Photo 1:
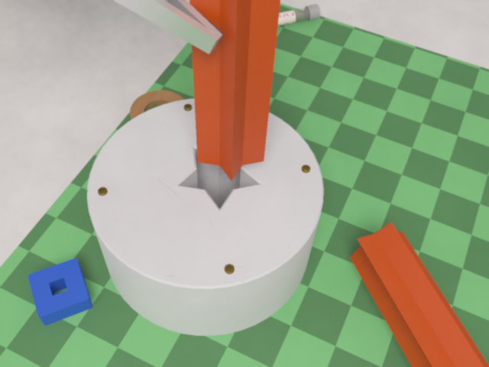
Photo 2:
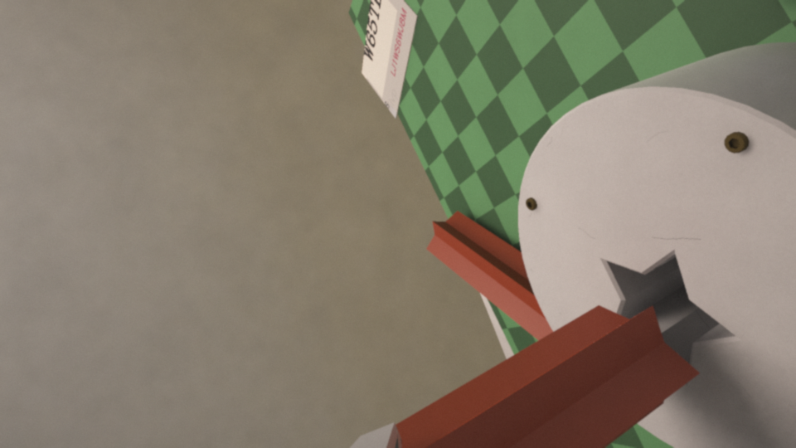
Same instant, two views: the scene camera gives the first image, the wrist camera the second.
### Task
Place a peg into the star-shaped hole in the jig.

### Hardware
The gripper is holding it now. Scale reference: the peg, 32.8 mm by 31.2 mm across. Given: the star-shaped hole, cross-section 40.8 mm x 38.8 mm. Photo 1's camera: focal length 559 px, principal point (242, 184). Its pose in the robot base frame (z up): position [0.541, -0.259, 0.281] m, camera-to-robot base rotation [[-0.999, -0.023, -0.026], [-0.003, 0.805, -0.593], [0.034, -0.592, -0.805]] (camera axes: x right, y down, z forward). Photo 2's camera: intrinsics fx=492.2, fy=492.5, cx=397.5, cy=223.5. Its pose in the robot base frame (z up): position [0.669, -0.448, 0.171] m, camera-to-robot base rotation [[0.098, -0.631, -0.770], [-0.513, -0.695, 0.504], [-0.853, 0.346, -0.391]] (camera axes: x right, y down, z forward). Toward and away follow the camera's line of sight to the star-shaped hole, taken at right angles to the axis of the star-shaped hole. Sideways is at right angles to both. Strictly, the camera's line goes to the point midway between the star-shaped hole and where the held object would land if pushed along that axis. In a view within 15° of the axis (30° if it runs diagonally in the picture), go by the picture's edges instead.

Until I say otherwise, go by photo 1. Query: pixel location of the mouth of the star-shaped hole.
(218, 172)
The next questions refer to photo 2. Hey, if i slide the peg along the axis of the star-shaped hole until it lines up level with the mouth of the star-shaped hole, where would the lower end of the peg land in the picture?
(662, 335)
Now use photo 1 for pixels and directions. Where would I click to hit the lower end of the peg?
(230, 154)
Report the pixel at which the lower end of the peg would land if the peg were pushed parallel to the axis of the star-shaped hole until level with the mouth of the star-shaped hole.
(230, 165)
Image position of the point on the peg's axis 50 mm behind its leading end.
(232, 80)
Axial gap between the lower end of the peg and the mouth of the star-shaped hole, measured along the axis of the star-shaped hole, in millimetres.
8.6 mm
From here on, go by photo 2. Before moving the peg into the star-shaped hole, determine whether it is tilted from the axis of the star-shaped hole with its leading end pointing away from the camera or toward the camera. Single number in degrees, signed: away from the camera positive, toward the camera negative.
0
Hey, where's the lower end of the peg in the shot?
(643, 348)
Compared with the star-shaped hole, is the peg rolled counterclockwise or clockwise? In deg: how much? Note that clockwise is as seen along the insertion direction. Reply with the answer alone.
0°
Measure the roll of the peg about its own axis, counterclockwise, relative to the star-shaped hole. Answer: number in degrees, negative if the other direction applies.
0
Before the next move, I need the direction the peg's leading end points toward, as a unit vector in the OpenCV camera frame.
[0.85, -0.34, 0.39]
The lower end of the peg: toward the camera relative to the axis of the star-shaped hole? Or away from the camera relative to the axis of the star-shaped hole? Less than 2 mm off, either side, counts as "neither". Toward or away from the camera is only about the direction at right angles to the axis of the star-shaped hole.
Away
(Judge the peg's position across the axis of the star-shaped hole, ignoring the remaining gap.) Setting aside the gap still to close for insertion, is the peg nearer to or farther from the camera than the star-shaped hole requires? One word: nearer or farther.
farther
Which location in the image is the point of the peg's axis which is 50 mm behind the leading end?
(514, 434)
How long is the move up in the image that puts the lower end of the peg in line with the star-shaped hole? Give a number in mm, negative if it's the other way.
5.8
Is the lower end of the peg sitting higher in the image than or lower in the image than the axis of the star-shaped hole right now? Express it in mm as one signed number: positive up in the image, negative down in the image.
-5.8
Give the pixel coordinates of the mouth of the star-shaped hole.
(657, 312)
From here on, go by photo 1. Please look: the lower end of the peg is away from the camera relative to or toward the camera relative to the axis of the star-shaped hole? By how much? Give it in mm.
Away, 5.2 mm
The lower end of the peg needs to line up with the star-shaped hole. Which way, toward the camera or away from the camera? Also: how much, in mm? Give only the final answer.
Toward, 5.2 mm
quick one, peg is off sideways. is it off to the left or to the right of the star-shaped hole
to the right
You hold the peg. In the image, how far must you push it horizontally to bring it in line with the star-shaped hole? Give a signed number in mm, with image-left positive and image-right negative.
+5.6 mm
